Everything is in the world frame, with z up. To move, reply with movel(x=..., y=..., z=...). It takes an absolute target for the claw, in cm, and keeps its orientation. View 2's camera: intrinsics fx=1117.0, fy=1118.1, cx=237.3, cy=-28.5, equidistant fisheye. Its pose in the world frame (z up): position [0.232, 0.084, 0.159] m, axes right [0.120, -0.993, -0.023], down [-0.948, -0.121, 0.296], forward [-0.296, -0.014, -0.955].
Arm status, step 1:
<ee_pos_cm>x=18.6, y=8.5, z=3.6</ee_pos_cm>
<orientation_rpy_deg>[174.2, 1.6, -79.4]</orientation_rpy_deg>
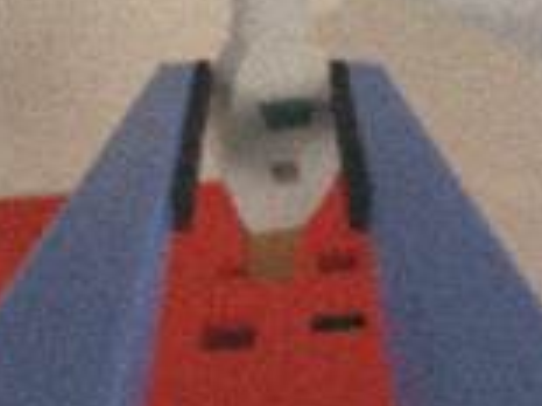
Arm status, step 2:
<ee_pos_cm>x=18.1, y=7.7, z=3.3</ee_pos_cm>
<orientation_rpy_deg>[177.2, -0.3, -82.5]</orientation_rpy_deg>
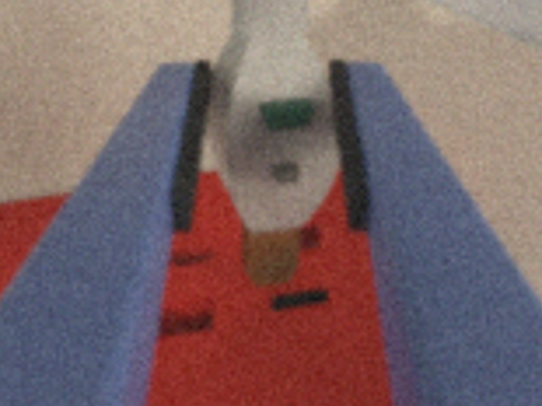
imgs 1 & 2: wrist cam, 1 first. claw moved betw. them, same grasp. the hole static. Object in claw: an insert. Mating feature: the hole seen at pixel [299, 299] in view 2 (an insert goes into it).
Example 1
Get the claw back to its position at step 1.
movel(x=18.6, y=8.5, z=3.6)
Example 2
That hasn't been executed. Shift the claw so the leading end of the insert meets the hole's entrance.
movel(x=18.2, y=7.3, z=3.7)
